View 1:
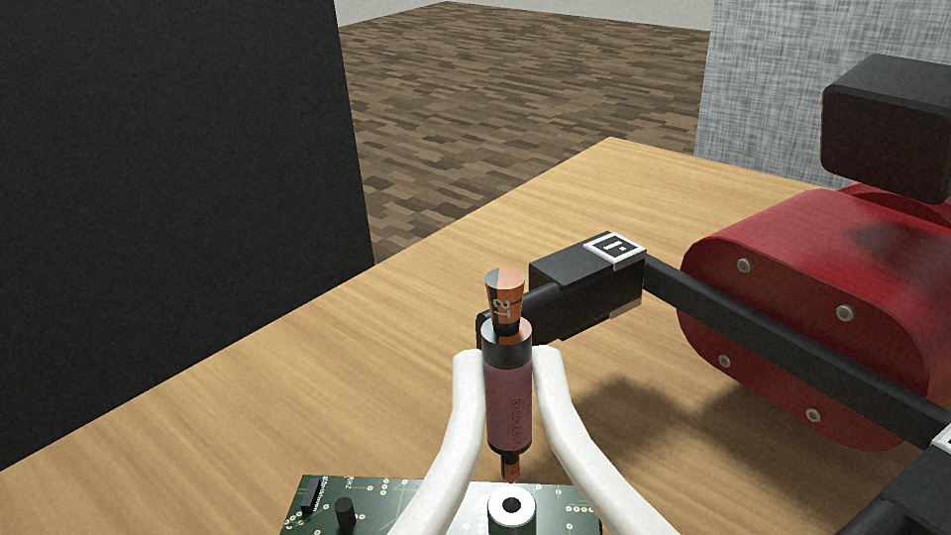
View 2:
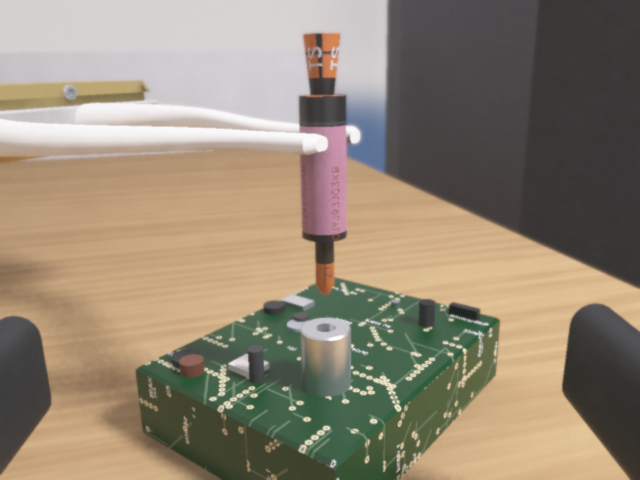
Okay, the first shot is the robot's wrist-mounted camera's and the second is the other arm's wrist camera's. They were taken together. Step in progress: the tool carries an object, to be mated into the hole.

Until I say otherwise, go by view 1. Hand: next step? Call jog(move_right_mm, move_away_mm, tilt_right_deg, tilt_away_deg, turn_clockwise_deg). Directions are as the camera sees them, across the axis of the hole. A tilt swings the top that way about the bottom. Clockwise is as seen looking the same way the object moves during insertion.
jog(0.0, 0.0, 0, 0, 0)
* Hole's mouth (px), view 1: (511, 504)
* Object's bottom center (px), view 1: (510, 480)
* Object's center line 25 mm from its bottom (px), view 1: (508, 408)
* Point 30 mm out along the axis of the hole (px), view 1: (509, 421)
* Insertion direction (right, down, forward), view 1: [0.05, 0.85, 0.53]
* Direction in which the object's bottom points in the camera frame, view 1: [0.05, 0.85, 0.53]
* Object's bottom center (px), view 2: (325, 293)
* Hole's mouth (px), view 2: (325, 327)
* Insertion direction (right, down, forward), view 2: [0.02, 0.96, 0.29]
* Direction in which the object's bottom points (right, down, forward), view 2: [0.02, 0.96, 0.29]
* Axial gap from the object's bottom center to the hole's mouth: 9.4 mm
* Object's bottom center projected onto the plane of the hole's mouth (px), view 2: (325, 327)
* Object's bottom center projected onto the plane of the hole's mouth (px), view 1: (511, 504)
